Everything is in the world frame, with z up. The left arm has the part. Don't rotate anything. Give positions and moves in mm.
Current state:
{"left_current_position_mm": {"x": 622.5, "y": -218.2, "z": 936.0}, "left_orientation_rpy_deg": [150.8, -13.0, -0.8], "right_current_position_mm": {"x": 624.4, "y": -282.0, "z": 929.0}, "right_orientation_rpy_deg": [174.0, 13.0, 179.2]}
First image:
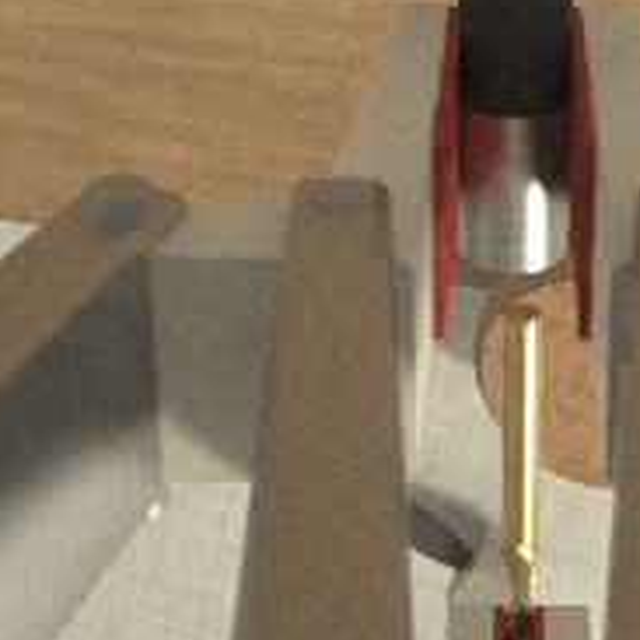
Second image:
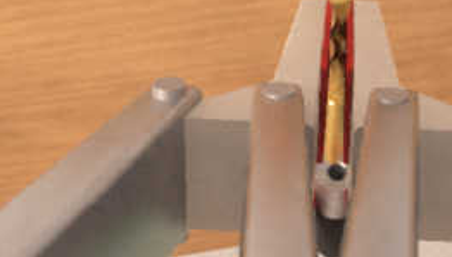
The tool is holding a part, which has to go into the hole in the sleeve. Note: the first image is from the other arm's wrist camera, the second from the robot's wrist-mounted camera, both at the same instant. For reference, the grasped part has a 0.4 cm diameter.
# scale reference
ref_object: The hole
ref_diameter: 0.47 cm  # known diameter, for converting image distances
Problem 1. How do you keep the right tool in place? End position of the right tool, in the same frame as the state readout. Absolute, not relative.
{"x": 624.4, "y": -282.0, "z": 929.0}
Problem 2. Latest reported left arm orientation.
[150.8, -13.0, -0.8]
